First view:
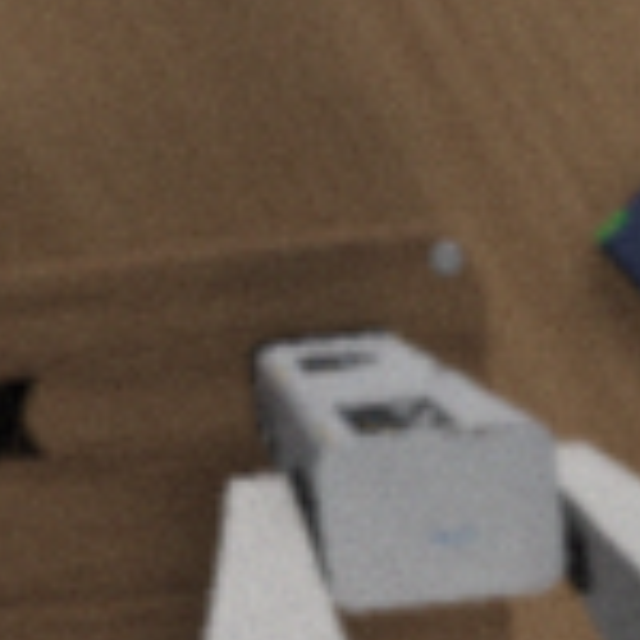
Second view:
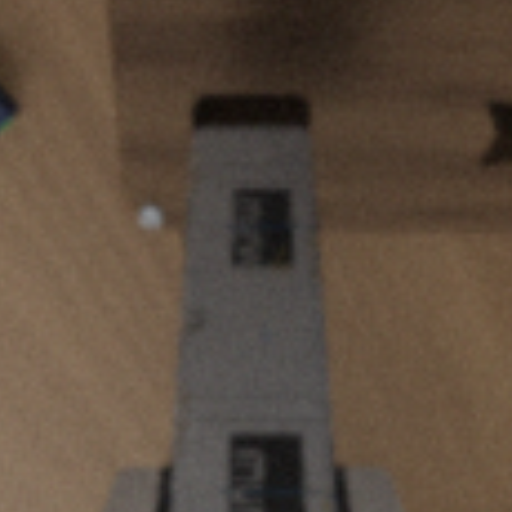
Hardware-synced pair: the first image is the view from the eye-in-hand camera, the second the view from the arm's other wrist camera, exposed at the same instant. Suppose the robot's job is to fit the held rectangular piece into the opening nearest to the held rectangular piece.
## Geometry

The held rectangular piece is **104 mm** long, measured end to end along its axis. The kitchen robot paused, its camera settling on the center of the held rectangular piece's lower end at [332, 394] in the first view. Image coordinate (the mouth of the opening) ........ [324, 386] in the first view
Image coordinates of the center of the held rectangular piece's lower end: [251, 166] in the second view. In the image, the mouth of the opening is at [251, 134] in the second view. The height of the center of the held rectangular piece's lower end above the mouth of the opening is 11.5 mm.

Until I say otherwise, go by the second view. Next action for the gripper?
It's lined up and straight, so slide it straight in.
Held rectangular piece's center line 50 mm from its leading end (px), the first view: [371, 438]
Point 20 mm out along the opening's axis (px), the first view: [338, 400]
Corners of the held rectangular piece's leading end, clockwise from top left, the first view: [253, 349], [401, 333], [410, 438], [263, 454]
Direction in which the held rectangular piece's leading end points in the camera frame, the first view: [0.02, -0.15, 0.99]
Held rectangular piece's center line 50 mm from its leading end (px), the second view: [252, 340]
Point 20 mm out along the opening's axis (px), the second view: [251, 192]
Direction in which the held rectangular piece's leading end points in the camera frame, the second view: [0.00, -0.67, 0.74]
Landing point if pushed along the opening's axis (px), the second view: [251, 134]
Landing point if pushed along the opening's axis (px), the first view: [324, 386]
